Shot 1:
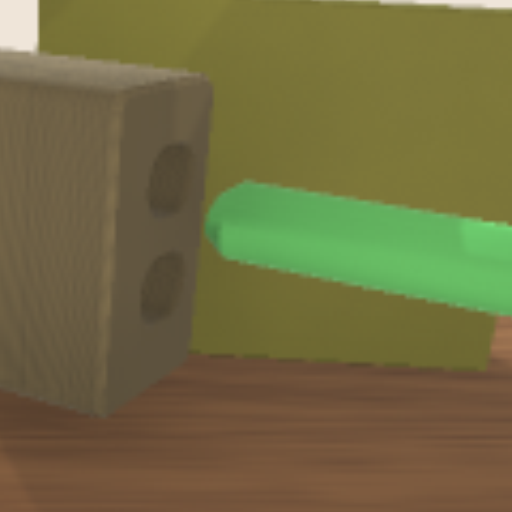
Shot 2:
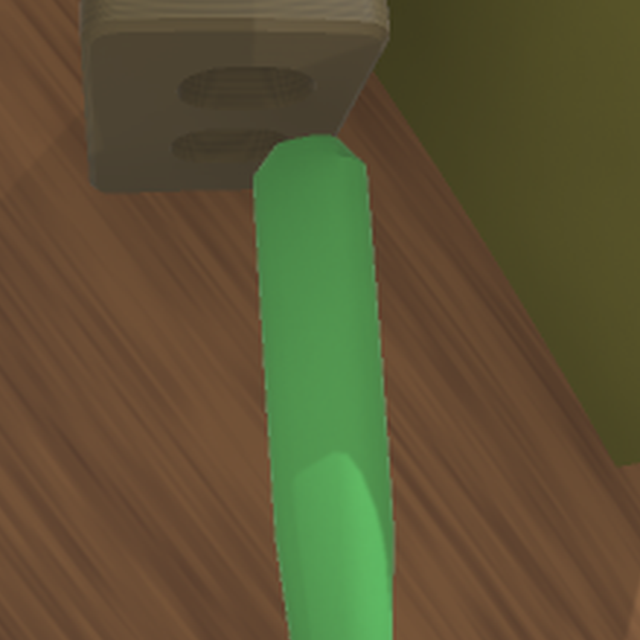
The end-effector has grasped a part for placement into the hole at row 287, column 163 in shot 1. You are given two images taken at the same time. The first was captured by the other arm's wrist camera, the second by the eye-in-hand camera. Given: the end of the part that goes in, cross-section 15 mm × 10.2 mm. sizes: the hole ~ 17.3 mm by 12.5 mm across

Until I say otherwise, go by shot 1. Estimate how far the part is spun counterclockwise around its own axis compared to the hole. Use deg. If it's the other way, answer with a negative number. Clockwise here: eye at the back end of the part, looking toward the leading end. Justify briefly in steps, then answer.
Across its leading end, its midline runs from (205, 233) to (226, 198)
Matched to the hole, that would run from (205, 220) to (226, 211)
So it's rolled about 31° counterclockwise
Final answer: 31
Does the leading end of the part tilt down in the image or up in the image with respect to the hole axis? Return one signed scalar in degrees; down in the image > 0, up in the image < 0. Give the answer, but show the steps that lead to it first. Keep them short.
Leading end at (216, 216)
30 mm back along its center line: (384, 247)
If it were straight, that would be at (384, 247)
The difference has a component of 0.0 px down in the image
At about 6.24 px/mm, that's 0.0 / 6.24 = 0.0 mm
Its back end leans asin(0.0 / 30) = 0° that way
Final answer: 0
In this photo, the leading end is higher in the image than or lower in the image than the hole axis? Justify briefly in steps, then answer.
Leading end at (216, 216), hole at (163, 287)
Gap along the axis ≈ 5.0 mm
Pushed straight in, it lands at (190, 211)
Its miss has a component of 80.0 px up in the image
Scale that way ≈ 5.74 px/mm
Offset = 80.0 / 5.74 = 13.9 mm
Final answer: higher
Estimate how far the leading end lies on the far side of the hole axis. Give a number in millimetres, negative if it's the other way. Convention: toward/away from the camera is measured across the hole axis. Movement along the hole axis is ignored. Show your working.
Shot 1: leading end at (216, 216), hole at (163, 287)
Shot 2: leading end at (307, 146), hole at (230, 146)
Let g be the gap along the axis, d the offset away from shot 1's camera, and s the offset downward in shot 1
s ≈ -13.9 mm
In shot 1 it looks 6.2 mm out along the axis: 0.91 g + 0.41 d + 0.02 s = 6.2
In shot 2 it looks 10.0 mm across the axis (right is positive): 0.91 d - 0.41 s = 10.0
Solving: g = 5.0 mm, d = 4.7 mm
Final answer: 4.7
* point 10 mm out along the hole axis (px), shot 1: (215, 299)
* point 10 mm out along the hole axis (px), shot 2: (233, 211)
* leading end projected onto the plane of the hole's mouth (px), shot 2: (304, 112)
